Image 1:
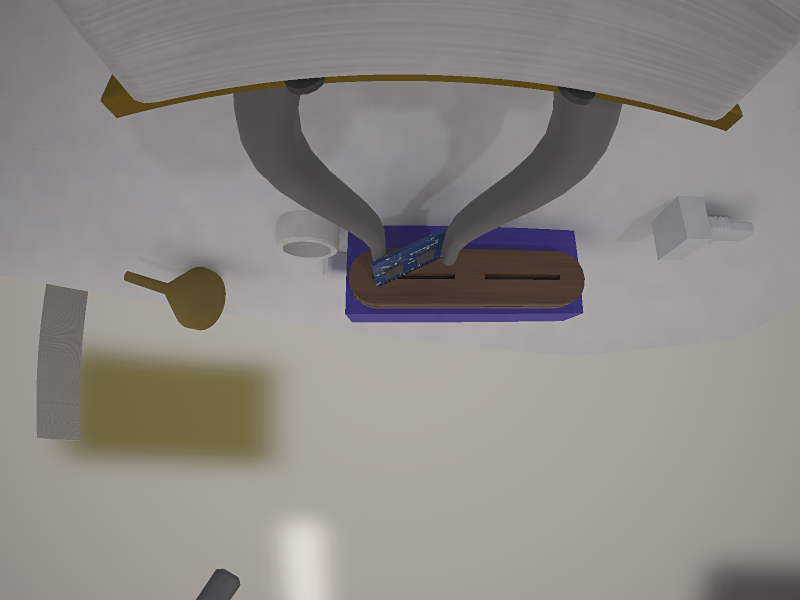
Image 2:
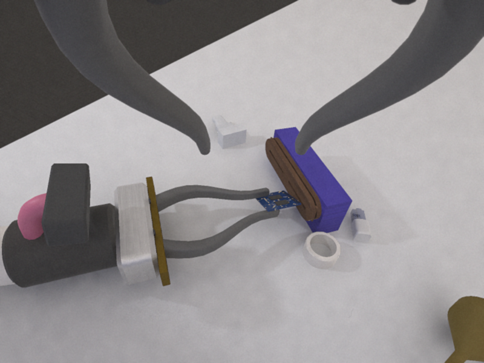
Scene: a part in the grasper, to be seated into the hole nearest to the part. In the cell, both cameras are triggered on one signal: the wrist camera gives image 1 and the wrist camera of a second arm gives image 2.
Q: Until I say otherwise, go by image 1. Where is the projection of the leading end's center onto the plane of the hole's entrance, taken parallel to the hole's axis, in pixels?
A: [413, 271]
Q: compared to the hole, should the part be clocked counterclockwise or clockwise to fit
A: clockwise
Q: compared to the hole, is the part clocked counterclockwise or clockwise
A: counterclockwise
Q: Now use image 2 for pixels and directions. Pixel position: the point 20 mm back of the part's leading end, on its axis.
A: [273, 200]
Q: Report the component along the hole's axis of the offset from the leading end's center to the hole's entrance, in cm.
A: 0.42
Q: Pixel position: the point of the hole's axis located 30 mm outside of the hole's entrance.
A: [267, 200]
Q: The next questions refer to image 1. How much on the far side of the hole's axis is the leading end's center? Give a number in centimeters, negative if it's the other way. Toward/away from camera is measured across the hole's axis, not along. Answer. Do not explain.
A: +0.22
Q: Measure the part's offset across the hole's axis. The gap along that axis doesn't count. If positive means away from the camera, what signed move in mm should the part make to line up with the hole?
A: -2.2 mm
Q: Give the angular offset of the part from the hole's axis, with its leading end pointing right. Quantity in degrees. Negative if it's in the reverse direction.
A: 0
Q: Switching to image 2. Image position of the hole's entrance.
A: [296, 194]
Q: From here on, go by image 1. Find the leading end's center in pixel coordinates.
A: [414, 268]
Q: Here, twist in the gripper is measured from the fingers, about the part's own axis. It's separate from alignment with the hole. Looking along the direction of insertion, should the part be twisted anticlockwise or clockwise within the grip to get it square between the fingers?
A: clockwise
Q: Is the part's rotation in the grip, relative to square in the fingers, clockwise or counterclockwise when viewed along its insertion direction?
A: Counterclockwise
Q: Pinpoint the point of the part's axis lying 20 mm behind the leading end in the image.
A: [415, 254]
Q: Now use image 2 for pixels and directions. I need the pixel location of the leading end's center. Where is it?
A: [292, 197]
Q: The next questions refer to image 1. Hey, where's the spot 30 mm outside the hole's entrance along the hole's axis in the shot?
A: [416, 255]
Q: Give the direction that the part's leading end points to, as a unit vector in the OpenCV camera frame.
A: [0.00, 0.20, 0.98]
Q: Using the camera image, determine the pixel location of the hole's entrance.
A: [413, 276]
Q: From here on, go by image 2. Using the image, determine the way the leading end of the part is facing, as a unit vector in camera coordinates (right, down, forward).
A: [0.95, -0.17, 0.27]
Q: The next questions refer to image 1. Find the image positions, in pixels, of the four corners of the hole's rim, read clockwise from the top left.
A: [372, 273], [454, 273], [455, 279], [372, 278]
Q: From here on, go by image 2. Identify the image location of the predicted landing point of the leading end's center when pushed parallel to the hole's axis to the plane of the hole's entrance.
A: [296, 196]
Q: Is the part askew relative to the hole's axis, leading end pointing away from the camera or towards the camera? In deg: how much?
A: 0°
